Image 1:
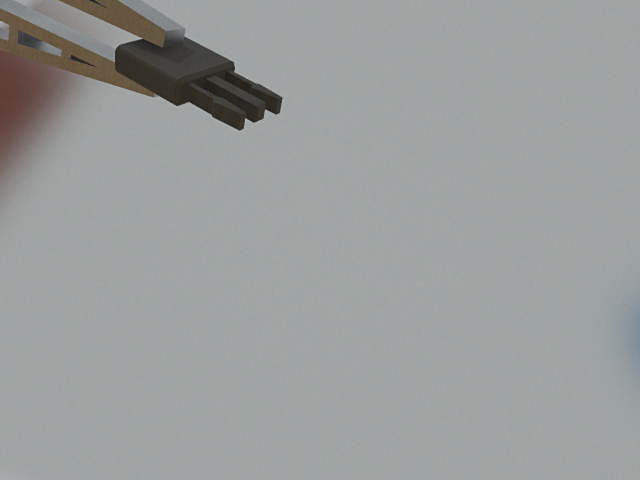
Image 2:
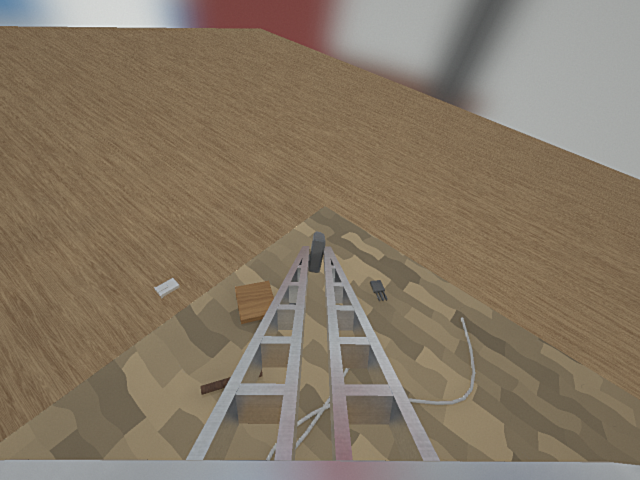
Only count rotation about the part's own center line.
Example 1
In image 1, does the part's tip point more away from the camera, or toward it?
toward
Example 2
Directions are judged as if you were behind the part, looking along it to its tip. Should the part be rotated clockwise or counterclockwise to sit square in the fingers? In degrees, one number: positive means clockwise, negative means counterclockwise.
-10
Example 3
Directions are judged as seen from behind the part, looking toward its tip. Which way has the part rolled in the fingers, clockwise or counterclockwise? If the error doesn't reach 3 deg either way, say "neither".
clockwise
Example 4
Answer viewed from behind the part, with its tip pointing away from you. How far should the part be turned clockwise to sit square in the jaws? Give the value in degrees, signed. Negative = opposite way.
-10
